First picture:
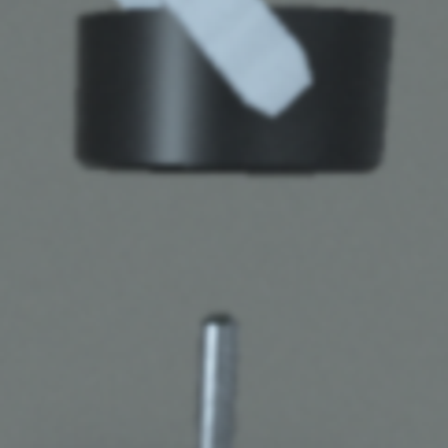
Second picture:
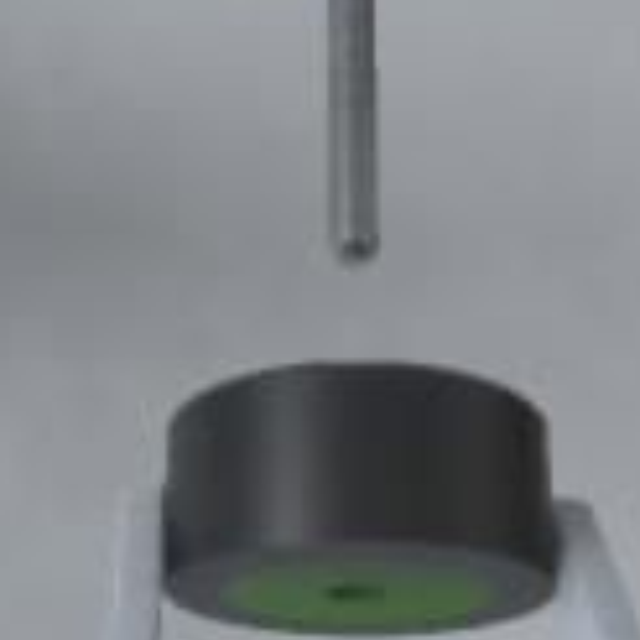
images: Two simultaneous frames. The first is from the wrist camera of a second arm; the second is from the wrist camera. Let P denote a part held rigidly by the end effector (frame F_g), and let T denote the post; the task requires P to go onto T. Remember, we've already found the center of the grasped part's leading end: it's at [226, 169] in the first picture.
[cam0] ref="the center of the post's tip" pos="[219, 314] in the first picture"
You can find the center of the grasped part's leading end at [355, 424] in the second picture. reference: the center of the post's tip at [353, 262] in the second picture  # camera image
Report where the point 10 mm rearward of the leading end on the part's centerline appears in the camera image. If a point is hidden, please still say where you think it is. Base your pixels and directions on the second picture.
[356, 560]
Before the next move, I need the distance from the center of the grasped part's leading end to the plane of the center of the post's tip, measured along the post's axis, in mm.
12.8 mm
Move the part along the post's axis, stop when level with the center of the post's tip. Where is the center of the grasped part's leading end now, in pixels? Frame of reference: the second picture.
[353, 262]
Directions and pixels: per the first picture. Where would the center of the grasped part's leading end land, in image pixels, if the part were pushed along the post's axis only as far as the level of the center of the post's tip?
[219, 314]
